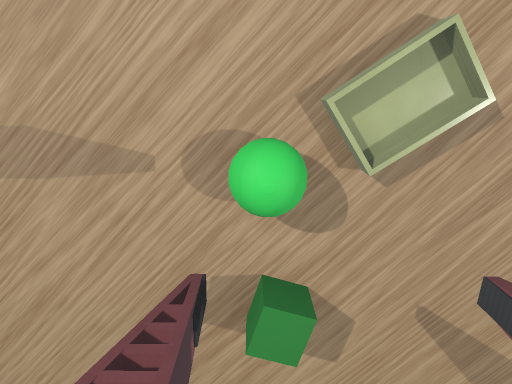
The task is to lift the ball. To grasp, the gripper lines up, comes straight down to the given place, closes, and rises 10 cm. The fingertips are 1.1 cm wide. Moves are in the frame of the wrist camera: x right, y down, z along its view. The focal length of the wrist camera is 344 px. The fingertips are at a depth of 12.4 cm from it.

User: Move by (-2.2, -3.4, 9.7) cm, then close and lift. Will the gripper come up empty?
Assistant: Yes

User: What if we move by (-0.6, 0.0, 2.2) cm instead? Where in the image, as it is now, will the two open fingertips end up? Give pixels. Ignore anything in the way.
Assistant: (200, 273) and (433, 275)
